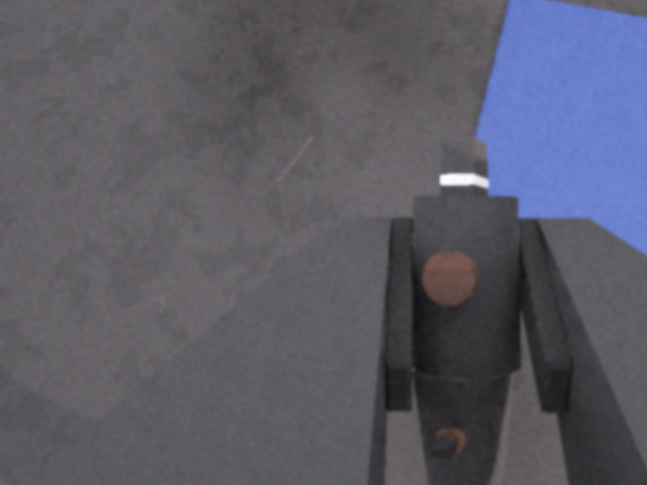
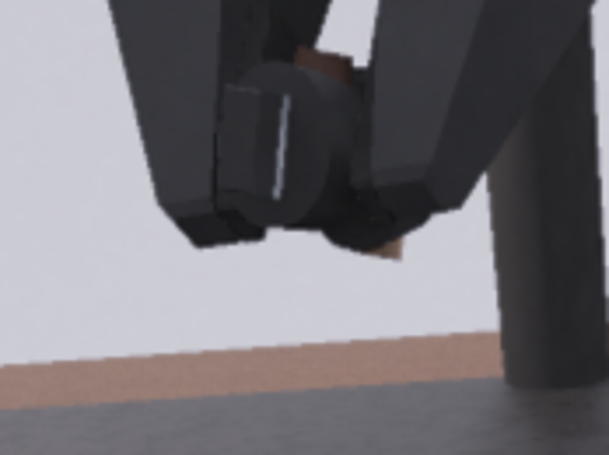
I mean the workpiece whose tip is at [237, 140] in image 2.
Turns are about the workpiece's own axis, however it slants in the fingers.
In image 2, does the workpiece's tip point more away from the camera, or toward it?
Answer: Toward
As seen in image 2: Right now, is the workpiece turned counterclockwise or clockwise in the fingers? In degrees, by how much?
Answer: 15° clockwise
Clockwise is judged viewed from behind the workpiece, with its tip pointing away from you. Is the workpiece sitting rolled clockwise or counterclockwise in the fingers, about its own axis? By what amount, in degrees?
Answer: 15° counterclockwise
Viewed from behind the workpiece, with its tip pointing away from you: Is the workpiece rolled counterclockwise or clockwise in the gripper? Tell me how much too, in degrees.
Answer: 15° counterclockwise
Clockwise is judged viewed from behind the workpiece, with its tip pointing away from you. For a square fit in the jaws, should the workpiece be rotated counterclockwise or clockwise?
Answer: Clockwise
